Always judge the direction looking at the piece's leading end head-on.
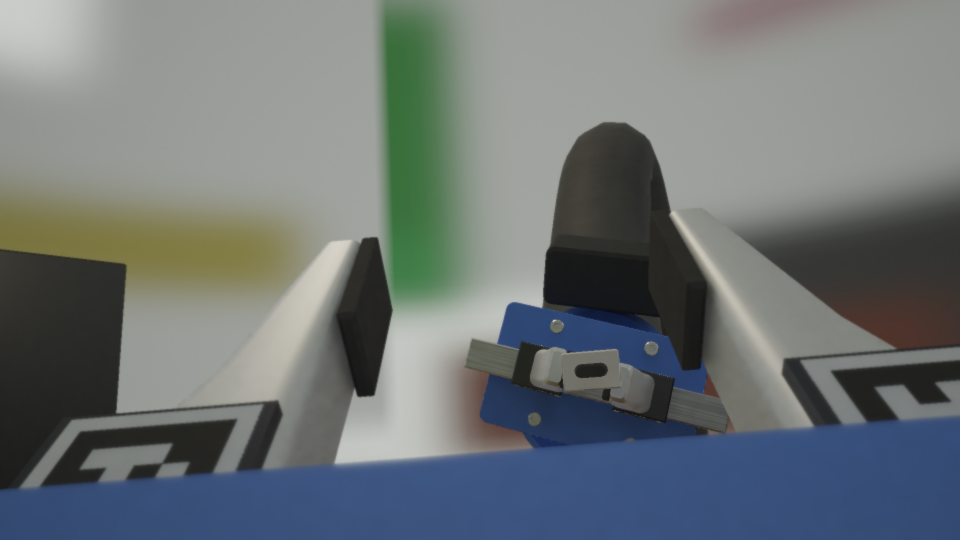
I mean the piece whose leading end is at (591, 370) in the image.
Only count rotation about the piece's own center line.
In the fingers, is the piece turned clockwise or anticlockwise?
Anticlockwise
